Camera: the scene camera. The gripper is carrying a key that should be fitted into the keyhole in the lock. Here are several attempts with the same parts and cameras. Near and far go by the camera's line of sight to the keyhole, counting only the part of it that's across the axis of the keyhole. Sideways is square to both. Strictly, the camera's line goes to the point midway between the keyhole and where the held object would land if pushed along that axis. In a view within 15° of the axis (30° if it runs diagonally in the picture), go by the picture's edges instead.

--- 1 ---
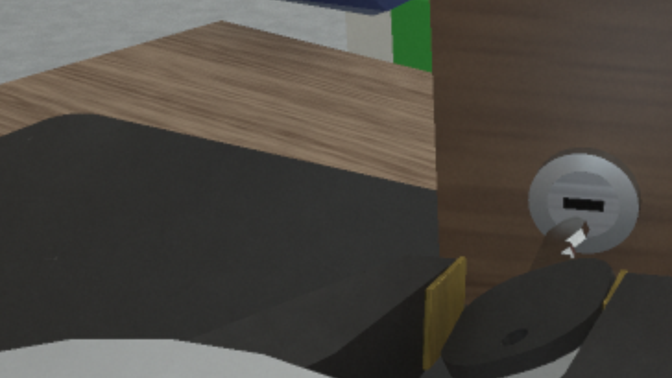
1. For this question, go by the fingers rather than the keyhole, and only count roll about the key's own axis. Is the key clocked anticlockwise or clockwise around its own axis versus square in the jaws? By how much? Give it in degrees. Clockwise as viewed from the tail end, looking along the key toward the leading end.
22.7° anticlockwise

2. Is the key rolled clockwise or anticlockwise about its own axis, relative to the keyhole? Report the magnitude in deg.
22.7° anticlockwise

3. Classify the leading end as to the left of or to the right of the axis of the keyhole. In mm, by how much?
0.5 mm left
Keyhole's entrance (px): x=583, y=204
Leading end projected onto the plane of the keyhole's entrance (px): x=583, y=197

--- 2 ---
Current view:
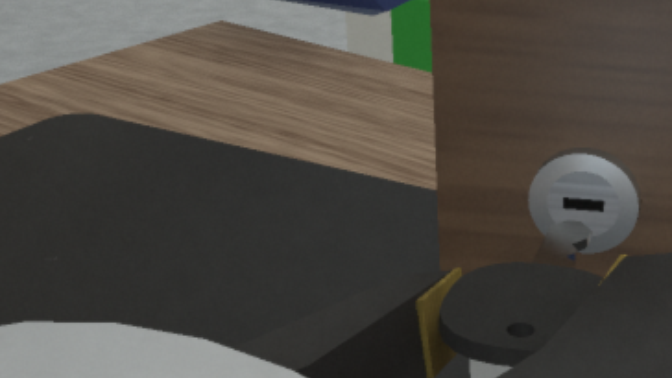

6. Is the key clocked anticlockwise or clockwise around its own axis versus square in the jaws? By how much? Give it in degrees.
13.3° clockwise

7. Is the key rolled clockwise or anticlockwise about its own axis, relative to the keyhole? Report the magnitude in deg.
2.9° clockwise

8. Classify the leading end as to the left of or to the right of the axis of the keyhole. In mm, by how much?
0.0 mm
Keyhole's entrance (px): x=583, y=204
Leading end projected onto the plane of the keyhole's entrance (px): x=583, y=204

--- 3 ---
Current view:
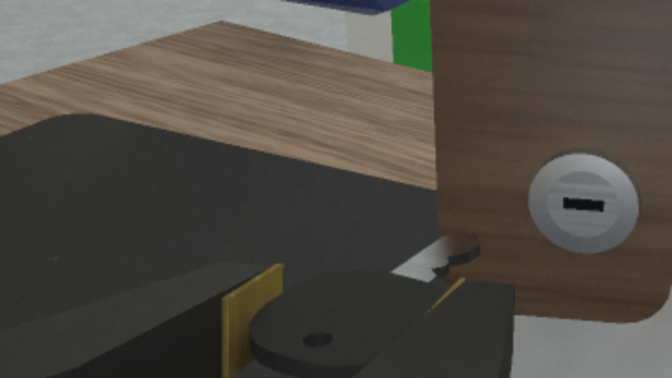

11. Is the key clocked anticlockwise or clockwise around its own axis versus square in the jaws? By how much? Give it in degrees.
0.2° clockwise

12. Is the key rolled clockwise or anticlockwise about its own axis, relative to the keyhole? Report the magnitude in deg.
0.3° anticlockwise

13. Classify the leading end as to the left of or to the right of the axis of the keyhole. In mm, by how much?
14.3 mm left
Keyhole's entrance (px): x=583, y=204
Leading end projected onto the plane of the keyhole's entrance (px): x=494, y=200

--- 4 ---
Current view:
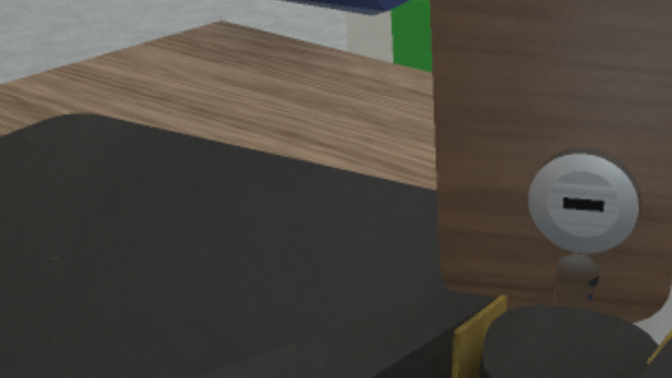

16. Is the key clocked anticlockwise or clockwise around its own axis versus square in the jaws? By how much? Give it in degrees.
9.9° clockwise

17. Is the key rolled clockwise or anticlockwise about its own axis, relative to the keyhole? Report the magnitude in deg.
9.9° clockwise

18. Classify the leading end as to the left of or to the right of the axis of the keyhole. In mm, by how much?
2.9 mm right
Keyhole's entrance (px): x=583, y=204
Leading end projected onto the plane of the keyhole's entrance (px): x=596, y=214

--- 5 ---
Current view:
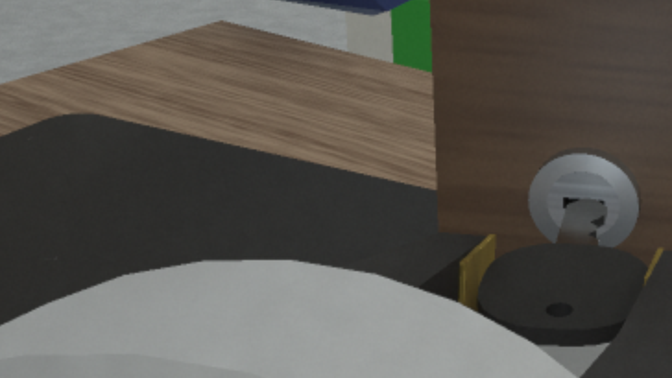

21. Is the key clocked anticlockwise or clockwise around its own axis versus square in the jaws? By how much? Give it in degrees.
0.0°

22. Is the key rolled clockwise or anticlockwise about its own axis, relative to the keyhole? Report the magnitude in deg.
0.0°

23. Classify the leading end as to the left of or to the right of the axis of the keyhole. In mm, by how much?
0.9 mm right
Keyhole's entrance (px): x=583, y=204
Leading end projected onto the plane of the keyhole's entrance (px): x=591, y=199

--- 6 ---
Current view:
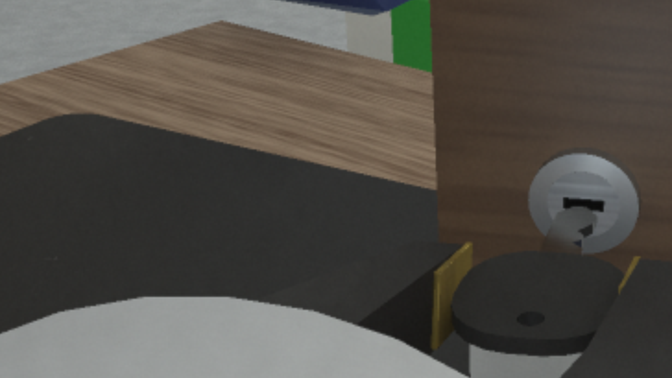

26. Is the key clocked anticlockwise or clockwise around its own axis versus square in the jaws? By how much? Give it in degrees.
0.0°

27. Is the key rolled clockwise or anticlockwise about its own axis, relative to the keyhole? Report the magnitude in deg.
0.0°

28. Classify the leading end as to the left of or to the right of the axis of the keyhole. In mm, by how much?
0.0 mm
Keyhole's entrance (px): x=583, y=204
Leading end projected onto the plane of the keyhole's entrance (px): x=583, y=204

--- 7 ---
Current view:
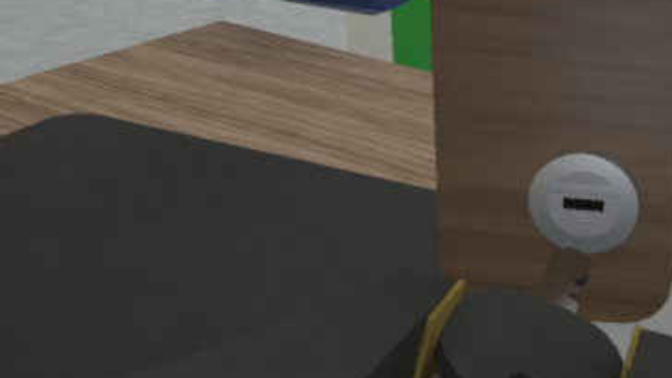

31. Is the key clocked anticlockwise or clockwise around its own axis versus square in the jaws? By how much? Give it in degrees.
10.4° clockwise

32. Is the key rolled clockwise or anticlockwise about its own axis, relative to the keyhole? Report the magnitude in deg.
21.4° clockwise

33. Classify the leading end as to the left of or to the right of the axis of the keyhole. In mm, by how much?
2.0 mm right
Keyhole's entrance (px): x=583, y=204
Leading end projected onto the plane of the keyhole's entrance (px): x=596, y=202

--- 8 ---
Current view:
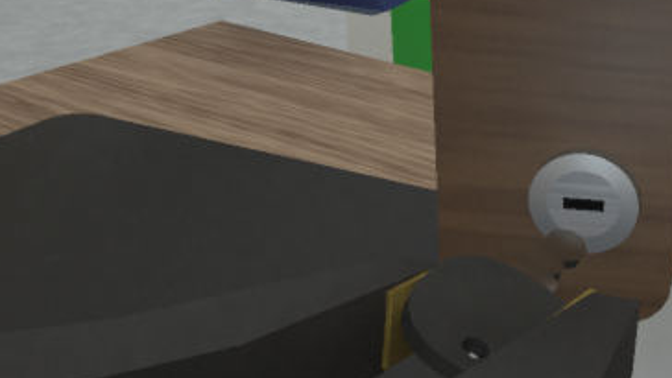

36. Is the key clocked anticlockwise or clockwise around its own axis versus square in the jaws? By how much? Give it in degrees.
26.6° clockwise

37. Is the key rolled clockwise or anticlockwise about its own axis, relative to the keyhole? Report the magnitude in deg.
26.6° clockwise

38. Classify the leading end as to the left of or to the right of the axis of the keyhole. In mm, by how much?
0.8 mm right
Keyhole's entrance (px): x=583, y=204
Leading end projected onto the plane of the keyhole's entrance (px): x=585, y=210
